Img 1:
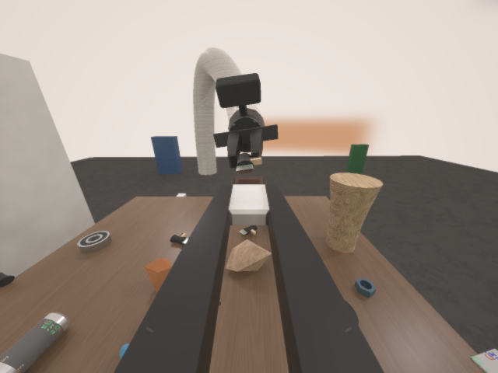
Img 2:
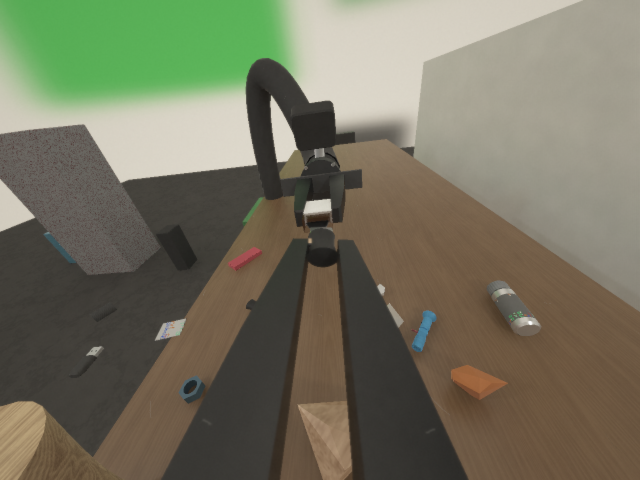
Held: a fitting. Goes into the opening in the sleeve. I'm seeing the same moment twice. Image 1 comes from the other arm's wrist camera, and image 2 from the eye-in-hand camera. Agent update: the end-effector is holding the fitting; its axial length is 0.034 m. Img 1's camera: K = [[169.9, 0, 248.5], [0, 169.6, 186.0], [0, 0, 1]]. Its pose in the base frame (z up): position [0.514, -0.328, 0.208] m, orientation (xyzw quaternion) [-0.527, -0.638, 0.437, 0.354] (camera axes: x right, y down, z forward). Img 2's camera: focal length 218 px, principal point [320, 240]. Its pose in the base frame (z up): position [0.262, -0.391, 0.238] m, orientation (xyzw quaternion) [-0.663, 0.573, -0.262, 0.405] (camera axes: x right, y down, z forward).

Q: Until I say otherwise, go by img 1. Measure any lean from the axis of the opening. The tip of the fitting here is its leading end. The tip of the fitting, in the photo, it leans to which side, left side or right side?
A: right
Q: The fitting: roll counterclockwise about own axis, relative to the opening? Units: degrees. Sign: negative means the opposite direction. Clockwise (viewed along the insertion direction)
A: -8
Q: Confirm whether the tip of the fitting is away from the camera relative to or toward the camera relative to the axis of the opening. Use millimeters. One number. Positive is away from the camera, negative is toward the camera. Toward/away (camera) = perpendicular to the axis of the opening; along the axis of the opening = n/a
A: -3
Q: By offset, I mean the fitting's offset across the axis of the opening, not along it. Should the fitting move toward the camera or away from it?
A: away
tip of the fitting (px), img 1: [245, 171]
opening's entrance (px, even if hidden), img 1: [249, 182]
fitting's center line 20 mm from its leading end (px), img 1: [244, 163]
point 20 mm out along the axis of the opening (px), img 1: [249, 172]
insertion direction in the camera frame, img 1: [0.00, 0.46, -0.89]
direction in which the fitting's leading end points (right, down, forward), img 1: [0.05, 0.46, -0.89]
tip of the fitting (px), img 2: [321, 229]
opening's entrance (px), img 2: [317, 224]
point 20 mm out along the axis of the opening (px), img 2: [316, 237]
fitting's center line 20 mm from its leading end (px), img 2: [322, 244]
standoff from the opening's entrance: 16 mm
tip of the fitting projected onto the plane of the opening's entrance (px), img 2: [321, 220]
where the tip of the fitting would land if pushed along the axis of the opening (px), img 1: [244, 179]
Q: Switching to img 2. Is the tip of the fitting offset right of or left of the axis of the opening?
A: right
